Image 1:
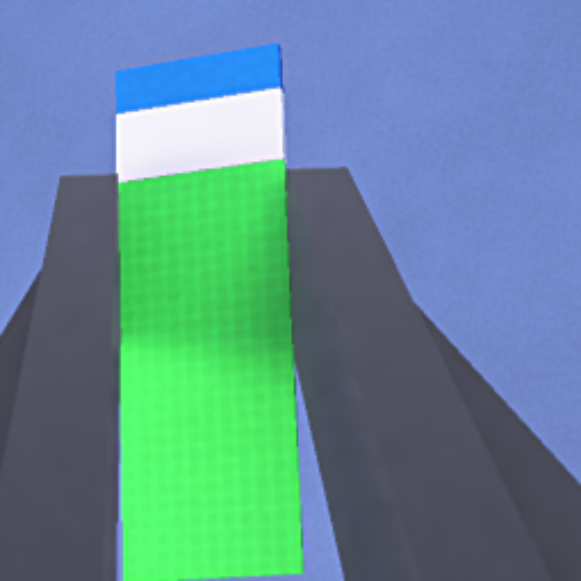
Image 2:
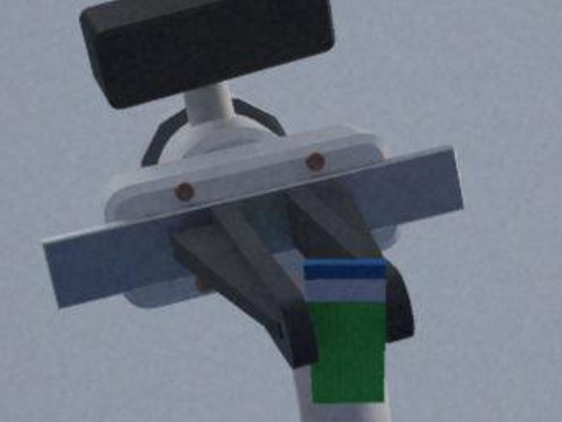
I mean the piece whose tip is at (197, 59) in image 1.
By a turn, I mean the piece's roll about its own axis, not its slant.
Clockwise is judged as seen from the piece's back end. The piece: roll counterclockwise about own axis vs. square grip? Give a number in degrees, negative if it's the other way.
17
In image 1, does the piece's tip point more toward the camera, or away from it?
away
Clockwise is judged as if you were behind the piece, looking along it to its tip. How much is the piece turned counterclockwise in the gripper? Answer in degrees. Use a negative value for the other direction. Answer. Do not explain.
17
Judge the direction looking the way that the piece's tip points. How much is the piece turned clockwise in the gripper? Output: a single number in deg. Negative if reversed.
-17
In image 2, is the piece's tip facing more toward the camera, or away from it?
toward
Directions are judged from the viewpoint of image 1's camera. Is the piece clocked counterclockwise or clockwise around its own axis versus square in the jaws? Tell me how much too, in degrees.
17° counterclockwise
